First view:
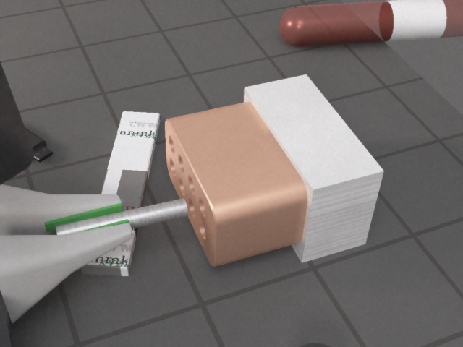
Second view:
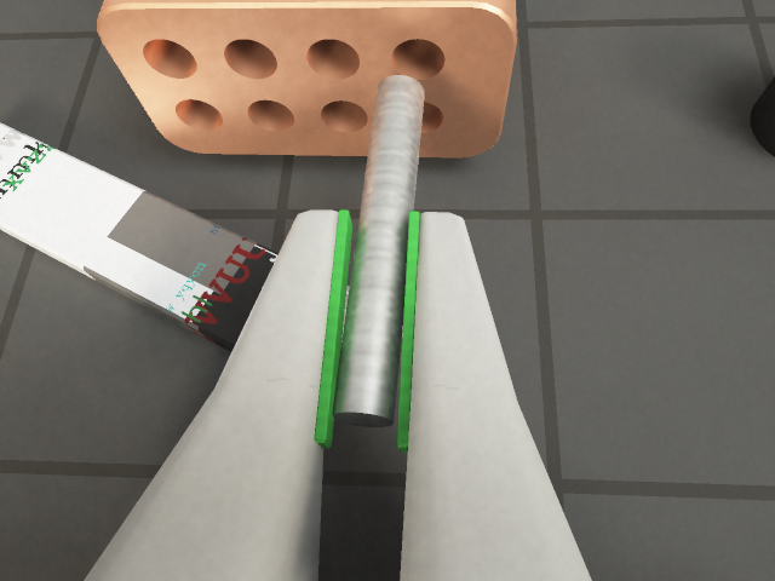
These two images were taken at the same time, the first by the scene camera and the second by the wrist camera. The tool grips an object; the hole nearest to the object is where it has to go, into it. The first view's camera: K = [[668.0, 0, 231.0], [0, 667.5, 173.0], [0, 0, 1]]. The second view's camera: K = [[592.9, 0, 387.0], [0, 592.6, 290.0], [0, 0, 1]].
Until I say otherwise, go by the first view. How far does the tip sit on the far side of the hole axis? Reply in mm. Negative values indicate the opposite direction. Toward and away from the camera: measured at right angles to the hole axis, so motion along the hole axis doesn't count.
1.7

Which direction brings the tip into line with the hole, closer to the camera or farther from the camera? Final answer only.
Closer

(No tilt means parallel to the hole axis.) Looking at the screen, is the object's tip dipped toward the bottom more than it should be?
Yes

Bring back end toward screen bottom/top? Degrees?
Toward screen bottom, 2°

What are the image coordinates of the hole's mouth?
(202, 206)

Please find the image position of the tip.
(185, 207)

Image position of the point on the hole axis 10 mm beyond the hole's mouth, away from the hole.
(176, 213)

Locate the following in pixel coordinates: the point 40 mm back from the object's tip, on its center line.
(77, 231)

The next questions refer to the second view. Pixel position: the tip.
(400, 93)

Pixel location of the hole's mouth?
(417, 60)

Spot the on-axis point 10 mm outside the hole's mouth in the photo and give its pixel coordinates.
(414, 114)

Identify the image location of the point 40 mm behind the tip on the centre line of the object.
(369, 358)

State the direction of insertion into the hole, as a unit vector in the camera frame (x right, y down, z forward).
[0.07, -0.91, 0.40]

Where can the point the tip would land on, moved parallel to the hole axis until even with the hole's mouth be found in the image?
(403, 61)

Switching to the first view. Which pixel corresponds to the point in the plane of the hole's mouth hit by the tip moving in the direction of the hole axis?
(200, 203)

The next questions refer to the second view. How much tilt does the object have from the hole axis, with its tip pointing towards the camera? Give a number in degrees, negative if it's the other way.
-1
